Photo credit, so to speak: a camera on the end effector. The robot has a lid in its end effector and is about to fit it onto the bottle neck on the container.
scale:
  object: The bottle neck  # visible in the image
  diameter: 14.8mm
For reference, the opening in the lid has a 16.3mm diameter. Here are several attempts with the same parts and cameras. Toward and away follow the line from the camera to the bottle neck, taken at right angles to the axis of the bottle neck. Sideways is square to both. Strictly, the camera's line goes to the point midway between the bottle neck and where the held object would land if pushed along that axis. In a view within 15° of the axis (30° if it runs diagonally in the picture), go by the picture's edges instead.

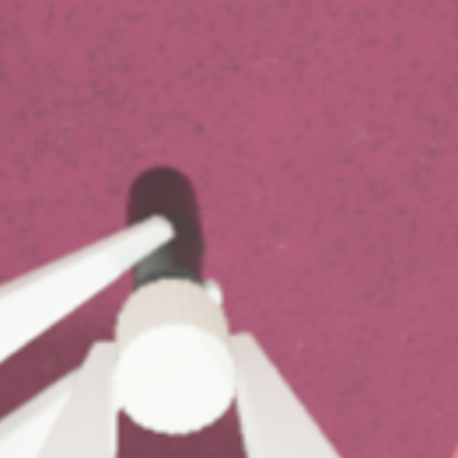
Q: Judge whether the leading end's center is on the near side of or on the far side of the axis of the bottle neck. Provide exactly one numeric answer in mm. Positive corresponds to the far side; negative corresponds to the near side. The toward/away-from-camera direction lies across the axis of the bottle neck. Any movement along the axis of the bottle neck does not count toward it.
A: 0.0
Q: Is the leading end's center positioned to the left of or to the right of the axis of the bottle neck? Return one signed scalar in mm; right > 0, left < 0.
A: 0.0
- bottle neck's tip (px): (169, 301)
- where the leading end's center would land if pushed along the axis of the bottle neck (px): (169, 301)
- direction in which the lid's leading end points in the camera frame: [-0.03, -0.29, 0.96]

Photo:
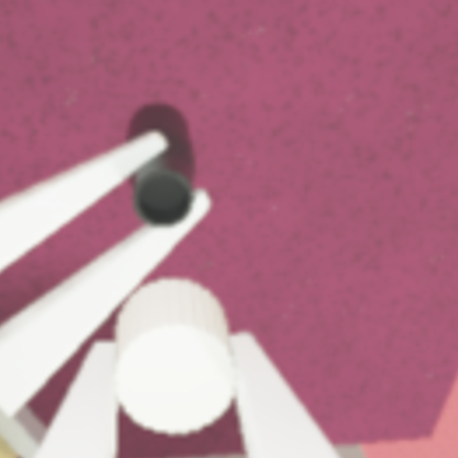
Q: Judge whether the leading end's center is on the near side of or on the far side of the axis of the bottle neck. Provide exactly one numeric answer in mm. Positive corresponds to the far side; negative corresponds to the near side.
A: 10.0
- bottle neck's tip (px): (163, 200)
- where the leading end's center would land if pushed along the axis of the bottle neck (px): (165, 240)
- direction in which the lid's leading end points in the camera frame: [-0.03, -0.29, 0.96]

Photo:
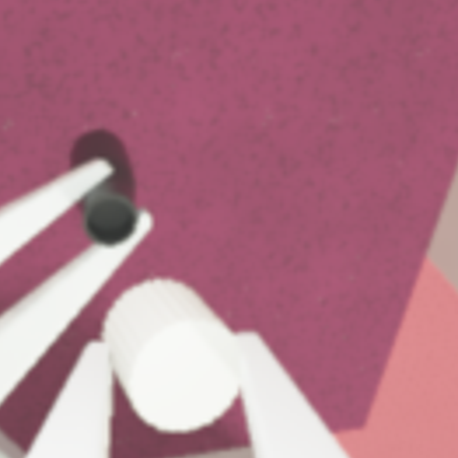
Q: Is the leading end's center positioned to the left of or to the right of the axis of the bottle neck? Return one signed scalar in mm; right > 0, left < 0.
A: 4.5
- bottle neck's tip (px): (110, 221)
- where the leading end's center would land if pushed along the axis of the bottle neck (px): (127, 218)
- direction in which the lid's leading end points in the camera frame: [-0.32, -0.23, 0.92]

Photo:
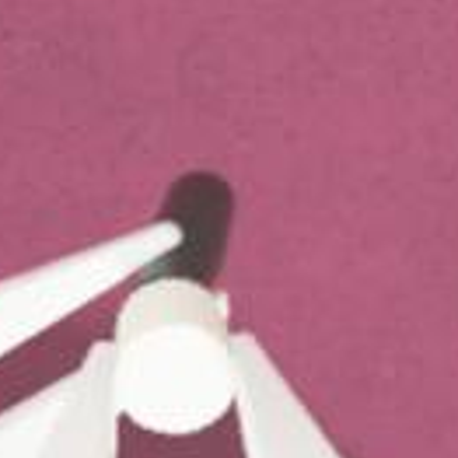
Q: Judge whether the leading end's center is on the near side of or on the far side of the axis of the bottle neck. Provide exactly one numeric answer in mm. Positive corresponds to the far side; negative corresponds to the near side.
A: -0.7
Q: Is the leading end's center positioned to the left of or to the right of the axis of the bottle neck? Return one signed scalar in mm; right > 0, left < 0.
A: 2.2
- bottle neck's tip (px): (165, 309)
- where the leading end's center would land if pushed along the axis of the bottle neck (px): (177, 309)
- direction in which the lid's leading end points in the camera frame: [-0.03, -0.29, 0.96]

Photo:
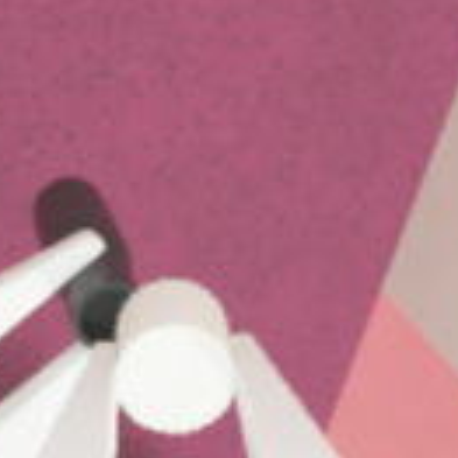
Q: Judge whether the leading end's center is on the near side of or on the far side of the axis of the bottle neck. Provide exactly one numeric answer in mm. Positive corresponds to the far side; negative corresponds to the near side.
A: 4.9
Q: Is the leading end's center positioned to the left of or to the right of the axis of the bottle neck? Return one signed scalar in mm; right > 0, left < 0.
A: 9.7
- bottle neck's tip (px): (110, 318)
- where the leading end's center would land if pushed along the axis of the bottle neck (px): (166, 317)
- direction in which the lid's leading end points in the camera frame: [-0.03, -0.29, 0.96]

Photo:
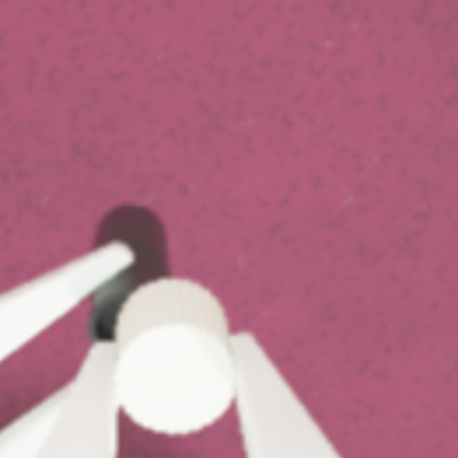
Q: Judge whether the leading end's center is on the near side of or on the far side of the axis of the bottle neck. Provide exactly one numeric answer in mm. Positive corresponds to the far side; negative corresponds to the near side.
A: -0.5
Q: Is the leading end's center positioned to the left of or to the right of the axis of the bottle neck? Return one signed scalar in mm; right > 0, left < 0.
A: 8.4
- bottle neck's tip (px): (126, 328)
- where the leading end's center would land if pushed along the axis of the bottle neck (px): (171, 324)
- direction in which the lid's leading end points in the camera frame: [-0.03, -0.29, 0.96]

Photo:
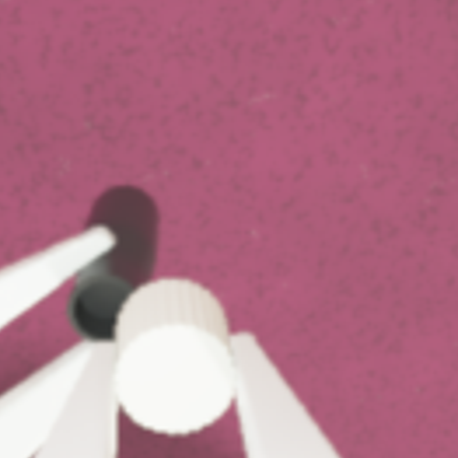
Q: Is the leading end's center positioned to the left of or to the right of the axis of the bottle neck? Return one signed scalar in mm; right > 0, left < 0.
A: 13.3
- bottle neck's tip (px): (104, 310)
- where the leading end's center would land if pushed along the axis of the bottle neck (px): (172, 312)
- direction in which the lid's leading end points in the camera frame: [-0.03, -0.29, 0.96]

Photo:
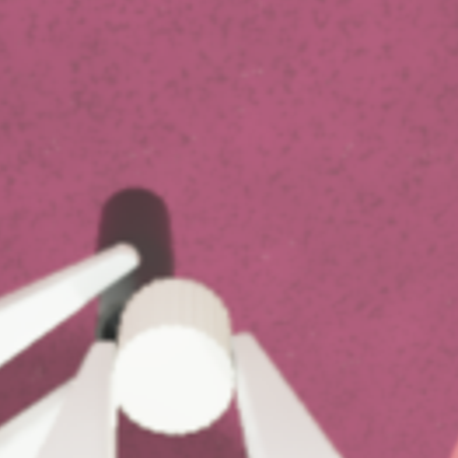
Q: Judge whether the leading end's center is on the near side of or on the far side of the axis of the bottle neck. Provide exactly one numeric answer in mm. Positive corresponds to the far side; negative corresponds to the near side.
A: -3.5
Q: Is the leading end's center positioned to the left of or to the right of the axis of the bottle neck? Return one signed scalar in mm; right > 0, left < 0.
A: 8.1
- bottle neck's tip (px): (133, 334)
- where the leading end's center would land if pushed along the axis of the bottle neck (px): (174, 316)
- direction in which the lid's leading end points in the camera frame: [0.03, -0.30, 0.95]
